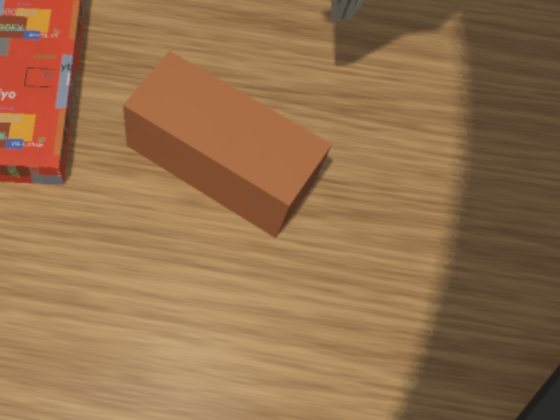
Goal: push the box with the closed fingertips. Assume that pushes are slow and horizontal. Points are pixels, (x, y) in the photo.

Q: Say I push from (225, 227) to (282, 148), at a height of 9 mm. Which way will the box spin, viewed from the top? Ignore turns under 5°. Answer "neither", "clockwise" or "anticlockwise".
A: anticlockwise
